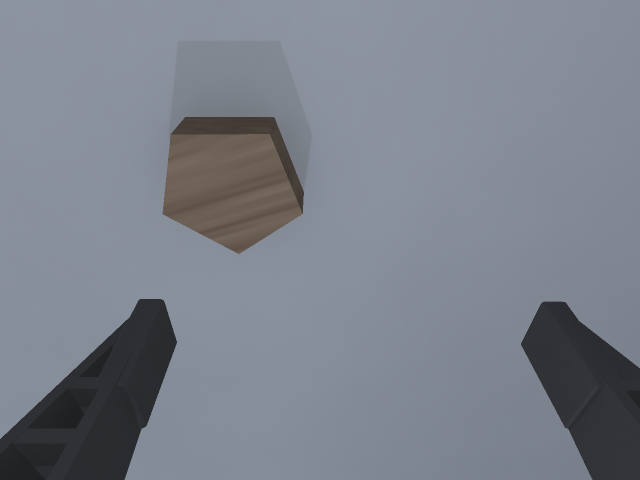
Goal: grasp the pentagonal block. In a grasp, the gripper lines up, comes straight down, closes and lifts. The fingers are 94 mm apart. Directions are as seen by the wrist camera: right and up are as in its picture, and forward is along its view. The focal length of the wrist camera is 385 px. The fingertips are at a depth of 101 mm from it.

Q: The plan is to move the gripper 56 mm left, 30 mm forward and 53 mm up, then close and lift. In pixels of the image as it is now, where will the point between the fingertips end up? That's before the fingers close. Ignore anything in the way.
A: (180, 147)

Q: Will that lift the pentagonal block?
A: Yes
